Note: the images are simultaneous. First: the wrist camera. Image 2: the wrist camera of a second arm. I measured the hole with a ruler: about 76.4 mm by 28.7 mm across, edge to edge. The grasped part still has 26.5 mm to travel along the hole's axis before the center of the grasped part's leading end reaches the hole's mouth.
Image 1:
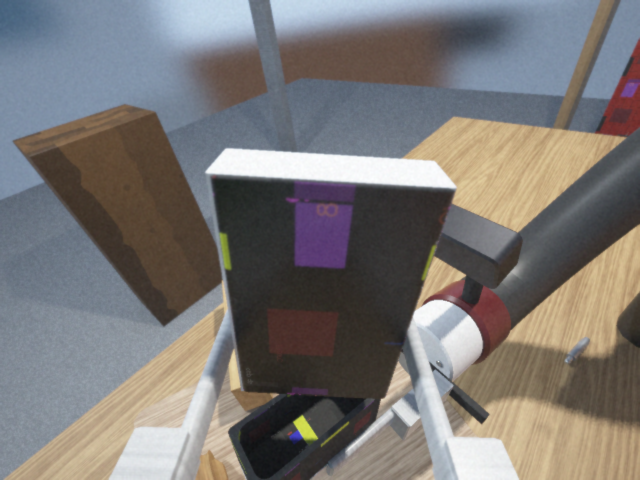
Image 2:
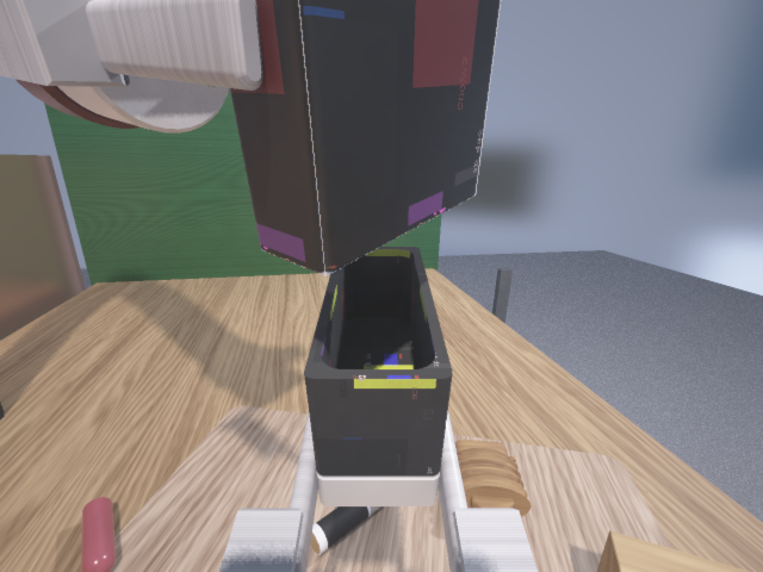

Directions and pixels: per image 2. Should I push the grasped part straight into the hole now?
No. Tilt the grasped part's tail end 3° away from the viewer, pivoting on its leading end. Roll it 38° anticlockwise, as seen from its tail end. Move the grasped part 2.2 mm to the left and 4.9 mm away from the viewer. Then slide it straight in.
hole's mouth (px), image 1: (309,409)
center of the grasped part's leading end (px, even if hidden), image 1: (315,374)
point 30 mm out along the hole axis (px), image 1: (309,379)
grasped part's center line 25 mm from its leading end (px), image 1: (317,343)
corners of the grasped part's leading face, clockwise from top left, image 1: (251,353), (379,360), (386,398), (242,391)
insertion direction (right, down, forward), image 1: [-0.01, 0.81, 0.59]
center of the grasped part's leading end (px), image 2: (386,218)
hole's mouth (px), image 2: (378,292)
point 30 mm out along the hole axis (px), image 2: (378,201)
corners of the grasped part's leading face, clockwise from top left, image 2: (259,250), (420,185), (475,195), (323,277)
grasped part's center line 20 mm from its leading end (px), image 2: (386,142)
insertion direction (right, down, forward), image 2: [0.00, 0.88, 0.47]
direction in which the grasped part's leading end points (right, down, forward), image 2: [0.01, 0.86, 0.52]
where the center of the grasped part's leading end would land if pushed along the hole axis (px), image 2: (385,299)
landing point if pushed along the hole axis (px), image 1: (314,400)
